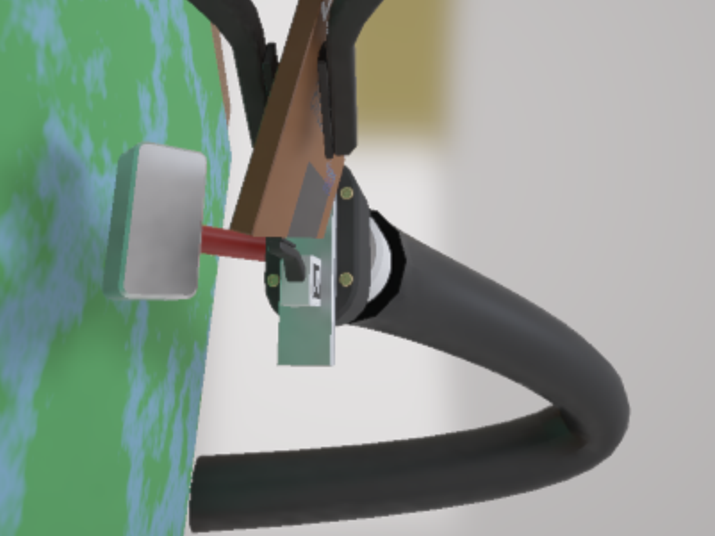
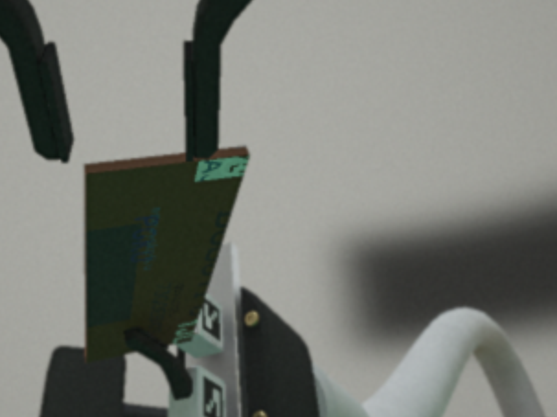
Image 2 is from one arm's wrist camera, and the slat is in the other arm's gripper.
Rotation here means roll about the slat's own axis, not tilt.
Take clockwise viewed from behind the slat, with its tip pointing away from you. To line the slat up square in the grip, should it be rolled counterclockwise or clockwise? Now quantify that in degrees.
15.6° counterclockwise
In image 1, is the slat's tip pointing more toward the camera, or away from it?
Away
